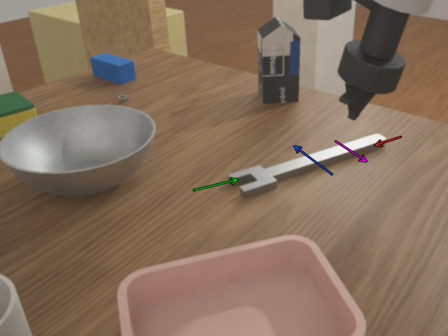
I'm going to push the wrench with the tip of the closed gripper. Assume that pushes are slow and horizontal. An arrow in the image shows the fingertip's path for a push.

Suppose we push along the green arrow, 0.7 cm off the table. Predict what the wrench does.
It slides along with almost no turn.
